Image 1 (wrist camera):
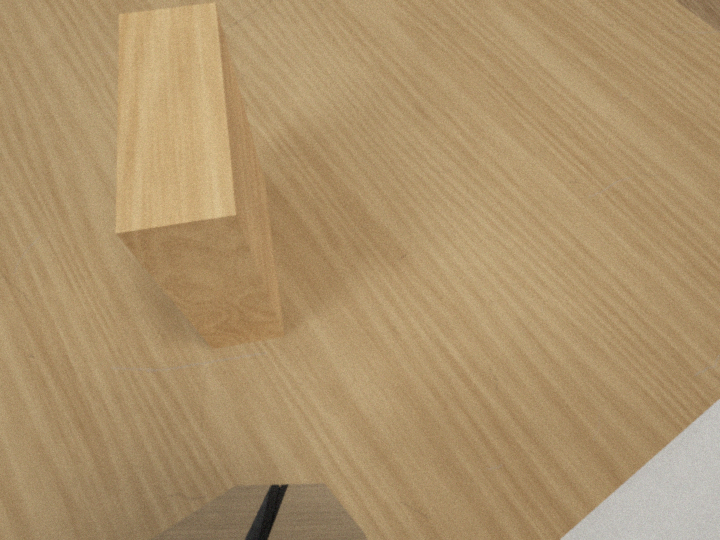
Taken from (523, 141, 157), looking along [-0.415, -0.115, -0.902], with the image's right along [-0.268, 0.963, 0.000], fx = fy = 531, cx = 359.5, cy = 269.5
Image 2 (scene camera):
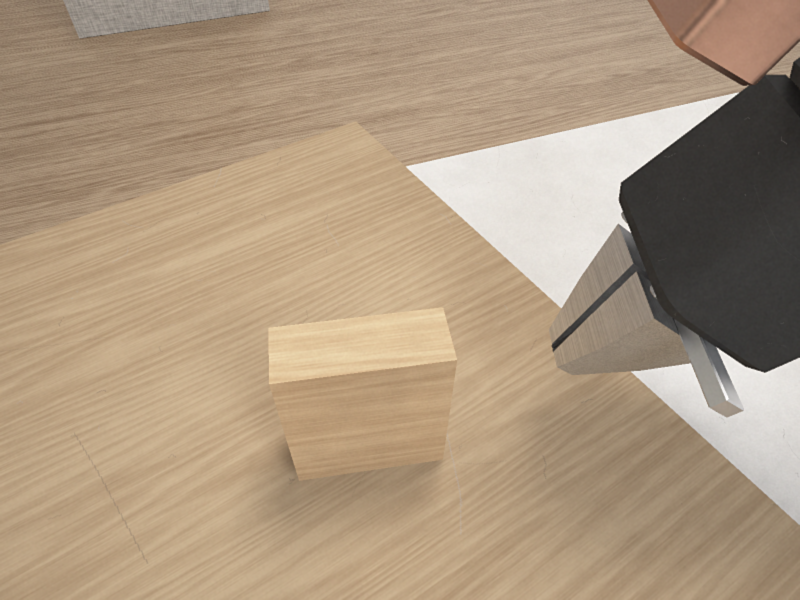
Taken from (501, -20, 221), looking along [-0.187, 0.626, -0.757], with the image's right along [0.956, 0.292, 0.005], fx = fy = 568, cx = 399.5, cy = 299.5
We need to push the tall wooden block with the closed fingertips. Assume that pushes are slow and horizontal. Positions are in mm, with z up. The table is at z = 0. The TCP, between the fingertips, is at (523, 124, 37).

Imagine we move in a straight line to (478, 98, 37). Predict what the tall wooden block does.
It slides along with almost no turn.

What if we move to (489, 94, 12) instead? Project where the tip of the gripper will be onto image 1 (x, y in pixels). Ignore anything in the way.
(230, 346)
